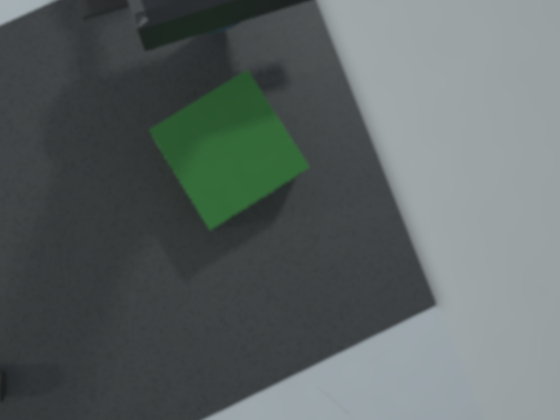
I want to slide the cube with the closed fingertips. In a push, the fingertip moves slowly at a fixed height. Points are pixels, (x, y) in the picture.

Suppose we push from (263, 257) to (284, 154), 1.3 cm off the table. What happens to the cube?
It slides, and turns counterclockwise by about 30° (seen from above).

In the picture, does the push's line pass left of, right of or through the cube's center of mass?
Right of it

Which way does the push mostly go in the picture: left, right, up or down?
up
